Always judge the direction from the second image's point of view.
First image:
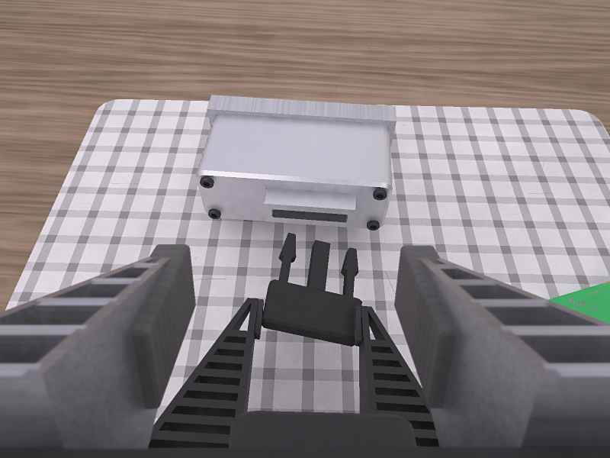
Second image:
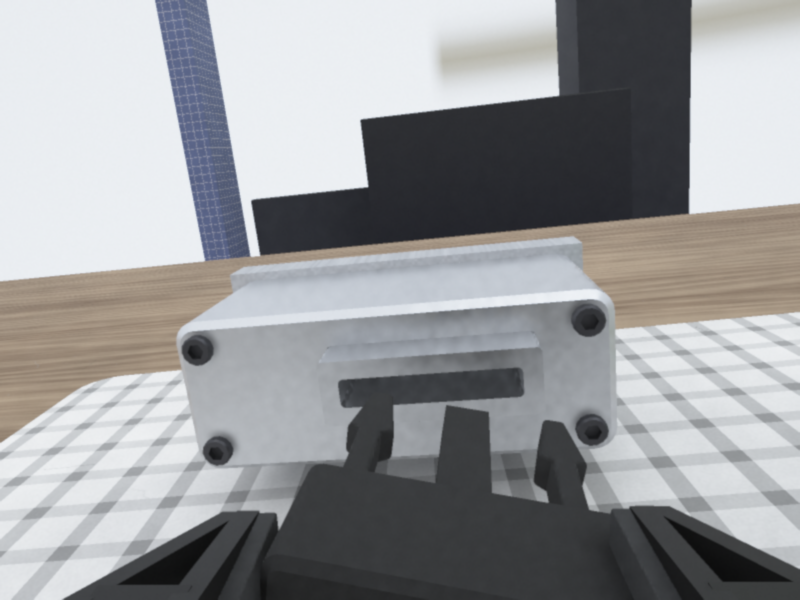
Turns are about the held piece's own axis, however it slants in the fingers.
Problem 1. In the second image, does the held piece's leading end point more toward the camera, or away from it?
away

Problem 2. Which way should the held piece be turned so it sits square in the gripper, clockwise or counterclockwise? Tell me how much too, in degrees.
counterclockwise, 9°
